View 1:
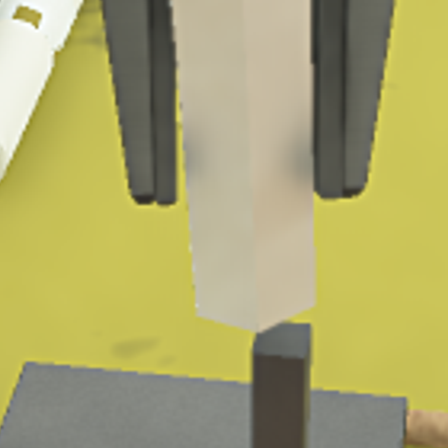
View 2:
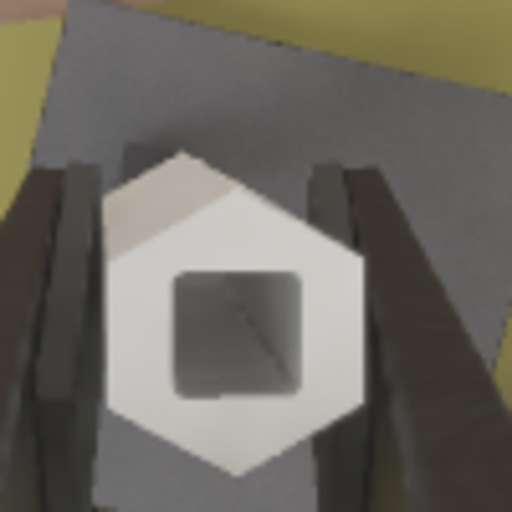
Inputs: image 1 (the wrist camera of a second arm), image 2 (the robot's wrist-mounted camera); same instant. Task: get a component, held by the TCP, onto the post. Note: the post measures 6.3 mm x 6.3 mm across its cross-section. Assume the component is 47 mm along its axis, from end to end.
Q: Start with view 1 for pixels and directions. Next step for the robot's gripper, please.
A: Swing the component's rear end 2° right and 3° to the far side, pivoting on its leading end. Twist it 13° clockwise, as seen from its rear end. Shift the component 3.3 mm right and 0.7 mm to the near side. Then guide it straight on.
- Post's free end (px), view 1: (281, 338)
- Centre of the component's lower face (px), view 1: (253, 290)
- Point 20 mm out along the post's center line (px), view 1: (284, 193)
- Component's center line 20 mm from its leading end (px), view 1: (246, 145)
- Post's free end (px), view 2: (143, 222)
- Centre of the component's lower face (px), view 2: (182, 244)
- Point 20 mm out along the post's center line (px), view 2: (141, 258)
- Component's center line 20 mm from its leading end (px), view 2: (200, 273)
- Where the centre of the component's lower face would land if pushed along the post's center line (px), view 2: (181, 233)
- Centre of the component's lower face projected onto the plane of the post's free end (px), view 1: (253, 334)
